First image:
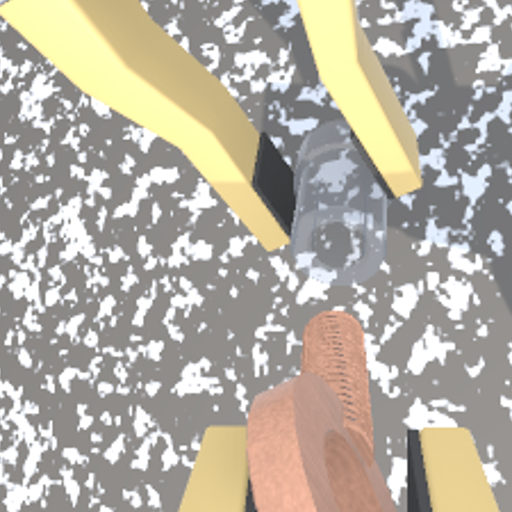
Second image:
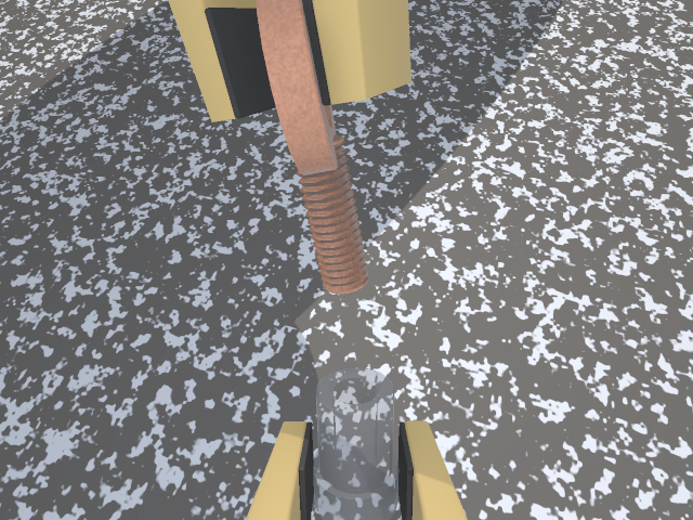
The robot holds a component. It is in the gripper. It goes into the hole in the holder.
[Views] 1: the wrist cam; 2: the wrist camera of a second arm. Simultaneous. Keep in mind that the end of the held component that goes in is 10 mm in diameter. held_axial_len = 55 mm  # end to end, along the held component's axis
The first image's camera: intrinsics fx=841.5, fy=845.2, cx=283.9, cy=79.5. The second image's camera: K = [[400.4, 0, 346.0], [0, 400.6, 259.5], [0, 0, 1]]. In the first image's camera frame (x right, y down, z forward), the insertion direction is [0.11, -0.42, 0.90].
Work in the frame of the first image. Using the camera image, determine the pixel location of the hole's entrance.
[338, 248]
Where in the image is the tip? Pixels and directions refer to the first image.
[333, 337]
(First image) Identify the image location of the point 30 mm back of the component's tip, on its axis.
[335, 460]
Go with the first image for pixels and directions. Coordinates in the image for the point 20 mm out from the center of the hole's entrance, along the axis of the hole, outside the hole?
[331, 320]
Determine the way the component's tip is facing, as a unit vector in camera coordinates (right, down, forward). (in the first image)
[0.05, -0.21, 0.98]
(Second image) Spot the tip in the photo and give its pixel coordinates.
[346, 282]
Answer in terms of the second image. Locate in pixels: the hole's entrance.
[355, 387]
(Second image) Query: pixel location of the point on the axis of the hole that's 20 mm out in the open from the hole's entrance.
[354, 308]
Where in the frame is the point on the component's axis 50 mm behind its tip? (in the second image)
[289, 7]
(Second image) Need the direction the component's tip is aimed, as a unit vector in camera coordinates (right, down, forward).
[0.18, 0.88, 0.43]
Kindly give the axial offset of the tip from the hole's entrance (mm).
26.5 mm
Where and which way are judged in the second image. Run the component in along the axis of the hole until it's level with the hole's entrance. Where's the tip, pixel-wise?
[347, 391]
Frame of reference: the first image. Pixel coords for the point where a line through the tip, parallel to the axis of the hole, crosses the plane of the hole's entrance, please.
[342, 238]
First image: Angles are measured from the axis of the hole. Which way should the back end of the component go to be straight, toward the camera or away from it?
Away from the camera, by 13°.
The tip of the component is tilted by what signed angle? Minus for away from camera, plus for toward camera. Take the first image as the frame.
-13°
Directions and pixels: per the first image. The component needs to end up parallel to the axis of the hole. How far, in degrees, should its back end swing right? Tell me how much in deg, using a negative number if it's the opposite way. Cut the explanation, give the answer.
-3
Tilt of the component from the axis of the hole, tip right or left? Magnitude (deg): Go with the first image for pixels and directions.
left, 3 deg
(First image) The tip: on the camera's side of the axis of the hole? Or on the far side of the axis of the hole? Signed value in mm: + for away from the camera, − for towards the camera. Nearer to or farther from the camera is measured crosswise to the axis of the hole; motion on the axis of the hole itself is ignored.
-2.2
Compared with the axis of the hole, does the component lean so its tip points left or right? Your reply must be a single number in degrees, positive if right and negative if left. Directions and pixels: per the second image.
+9
